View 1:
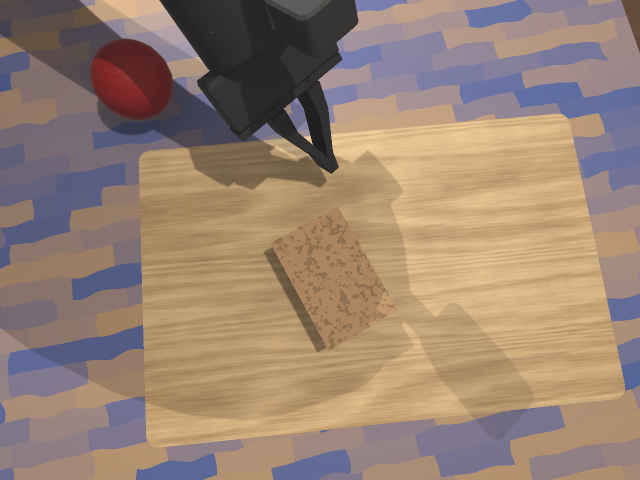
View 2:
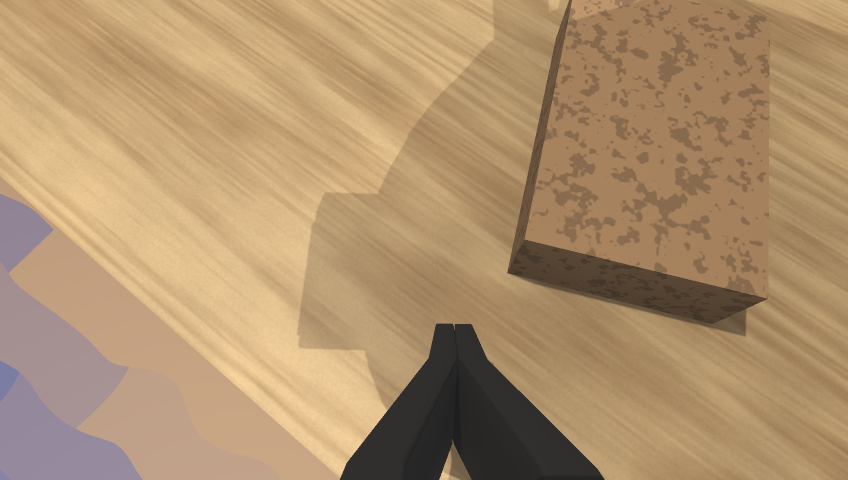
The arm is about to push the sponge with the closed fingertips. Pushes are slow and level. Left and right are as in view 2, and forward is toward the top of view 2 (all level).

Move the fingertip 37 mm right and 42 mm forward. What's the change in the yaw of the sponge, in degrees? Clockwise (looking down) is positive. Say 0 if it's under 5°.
0

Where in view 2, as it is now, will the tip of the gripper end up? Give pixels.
(579, 216)

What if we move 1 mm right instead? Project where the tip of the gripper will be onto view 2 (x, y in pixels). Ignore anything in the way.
(457, 365)

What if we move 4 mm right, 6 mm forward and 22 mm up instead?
(474, 323)

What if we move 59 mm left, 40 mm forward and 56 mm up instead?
(147, 91)

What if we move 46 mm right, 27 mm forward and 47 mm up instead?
(703, 183)

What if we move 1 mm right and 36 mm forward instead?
(453, 233)

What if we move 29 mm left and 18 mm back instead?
(332, 441)
